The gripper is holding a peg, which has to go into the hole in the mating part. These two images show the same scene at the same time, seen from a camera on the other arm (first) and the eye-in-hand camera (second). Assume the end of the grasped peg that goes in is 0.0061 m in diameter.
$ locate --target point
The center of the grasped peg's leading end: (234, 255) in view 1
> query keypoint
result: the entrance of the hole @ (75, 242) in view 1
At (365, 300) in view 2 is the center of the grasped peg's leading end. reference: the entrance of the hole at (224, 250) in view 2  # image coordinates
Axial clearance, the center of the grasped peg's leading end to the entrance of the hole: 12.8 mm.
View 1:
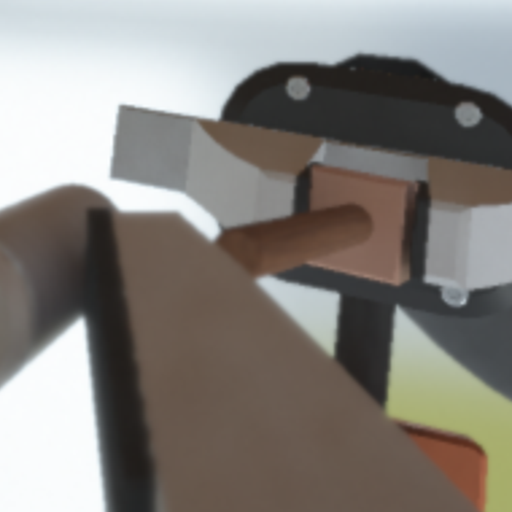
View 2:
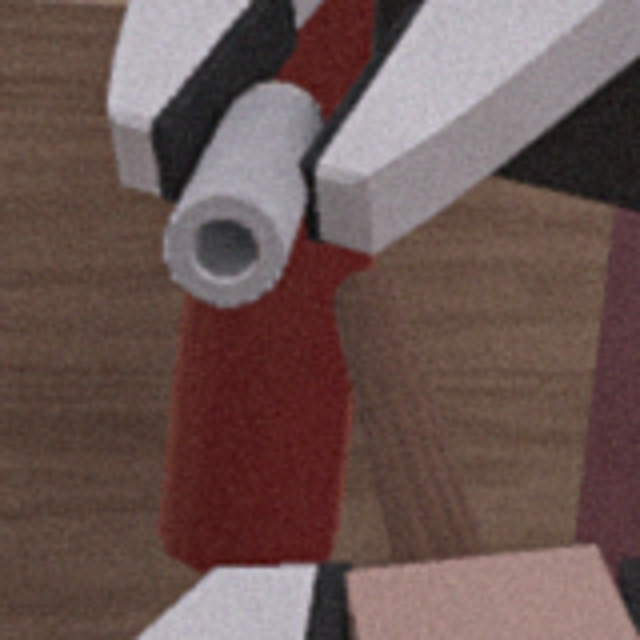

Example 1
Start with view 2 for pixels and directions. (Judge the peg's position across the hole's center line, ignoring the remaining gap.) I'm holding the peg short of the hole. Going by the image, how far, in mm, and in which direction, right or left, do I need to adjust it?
14.3 mm, left
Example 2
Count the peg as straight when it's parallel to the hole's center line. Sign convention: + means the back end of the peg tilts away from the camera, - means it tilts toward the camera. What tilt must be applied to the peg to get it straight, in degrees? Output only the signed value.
+6
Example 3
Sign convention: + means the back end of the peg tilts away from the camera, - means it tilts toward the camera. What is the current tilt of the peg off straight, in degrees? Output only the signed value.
-6
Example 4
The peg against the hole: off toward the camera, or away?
toward the camera
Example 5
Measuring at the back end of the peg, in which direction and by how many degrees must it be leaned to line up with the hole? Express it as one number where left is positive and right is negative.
+10°
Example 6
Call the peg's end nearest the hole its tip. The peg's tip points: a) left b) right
a
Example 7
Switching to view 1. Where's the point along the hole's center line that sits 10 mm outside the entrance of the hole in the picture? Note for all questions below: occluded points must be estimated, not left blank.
(98, 228)
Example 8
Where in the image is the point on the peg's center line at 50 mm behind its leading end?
(341, 227)
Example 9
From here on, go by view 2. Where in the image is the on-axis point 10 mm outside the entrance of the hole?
(206, 292)
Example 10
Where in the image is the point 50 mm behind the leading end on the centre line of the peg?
(451, 594)
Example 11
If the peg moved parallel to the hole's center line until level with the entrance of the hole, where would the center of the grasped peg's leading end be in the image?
(377, 246)
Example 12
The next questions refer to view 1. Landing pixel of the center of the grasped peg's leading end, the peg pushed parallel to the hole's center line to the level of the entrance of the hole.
(218, 277)
